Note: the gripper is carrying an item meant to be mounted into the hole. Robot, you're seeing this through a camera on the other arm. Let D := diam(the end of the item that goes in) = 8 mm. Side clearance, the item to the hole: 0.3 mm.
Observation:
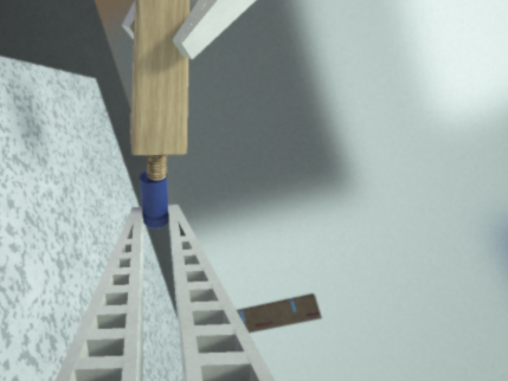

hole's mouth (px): (153, 176)
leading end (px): (156, 175)
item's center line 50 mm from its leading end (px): (159, 50)
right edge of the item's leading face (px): (165, 175)
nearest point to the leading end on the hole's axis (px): (152, 171)
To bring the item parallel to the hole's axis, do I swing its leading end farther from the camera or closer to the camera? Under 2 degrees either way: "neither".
closer
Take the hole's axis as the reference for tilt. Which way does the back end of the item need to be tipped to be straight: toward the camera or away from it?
The back end needs to be tipped away from the camera.
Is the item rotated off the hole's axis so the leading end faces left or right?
left
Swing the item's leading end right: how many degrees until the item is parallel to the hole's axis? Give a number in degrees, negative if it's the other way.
4
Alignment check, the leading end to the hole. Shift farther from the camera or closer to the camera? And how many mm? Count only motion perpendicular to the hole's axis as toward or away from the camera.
farther, 3.1 mm
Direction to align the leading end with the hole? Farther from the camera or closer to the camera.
farther
